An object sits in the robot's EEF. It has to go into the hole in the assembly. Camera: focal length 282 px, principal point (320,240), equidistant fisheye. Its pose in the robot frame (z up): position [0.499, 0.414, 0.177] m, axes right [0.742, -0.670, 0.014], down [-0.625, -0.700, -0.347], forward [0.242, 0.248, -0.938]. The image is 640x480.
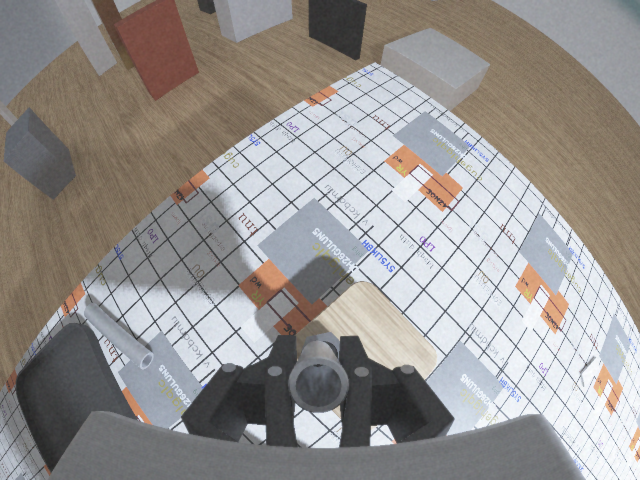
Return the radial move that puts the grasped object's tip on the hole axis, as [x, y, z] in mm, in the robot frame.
[2.4, -2.7, 0.0]
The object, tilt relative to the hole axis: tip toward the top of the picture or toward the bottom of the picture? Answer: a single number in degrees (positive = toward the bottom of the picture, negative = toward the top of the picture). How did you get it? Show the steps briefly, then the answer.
Tip at (317,355)
50 mm back along its center line: (317,369)
If it were straight, that would be at (318,362)
The difference has a component of 7.0 px toward the bottom of the picture
At about 2.53 px/mm, that's 7.0 / 2.53 = 2.8 mm
Its back end leans asin(2.8 / 50) = 3° that way, so its tip points toward the top of the picture
Answer: -3
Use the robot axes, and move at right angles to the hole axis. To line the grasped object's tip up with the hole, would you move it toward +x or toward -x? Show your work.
Move to the right ≈ 3.6 mm, along [0.74, -0.67, 0.00]
Move toward the bottom of the picture ≈ 0.4 mm, along [-0.67, -0.74, 0.00]
x: 3.6 × 0.74 + 0.4 × -0.67 = 2.4 mm
Answer: +x
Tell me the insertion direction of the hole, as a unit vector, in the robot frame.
[0.00, 0.00, -1.00]
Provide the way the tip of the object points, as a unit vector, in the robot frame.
[0.04, 0.04, -1.00]
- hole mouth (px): (323,355)
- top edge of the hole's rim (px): (323,341)
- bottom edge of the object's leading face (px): (317,370)
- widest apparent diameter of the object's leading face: 31 px
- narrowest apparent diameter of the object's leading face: 30 px
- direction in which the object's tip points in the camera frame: [-0.01, 0.29, 0.96]
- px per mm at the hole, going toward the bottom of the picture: 1.6
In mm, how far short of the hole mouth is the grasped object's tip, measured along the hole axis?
Unclear from nearly end-on: about 7 to 25 mm. A look from the side would settle it.
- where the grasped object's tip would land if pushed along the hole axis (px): (317,354)
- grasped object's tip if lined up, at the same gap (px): (323,356)
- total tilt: 3°
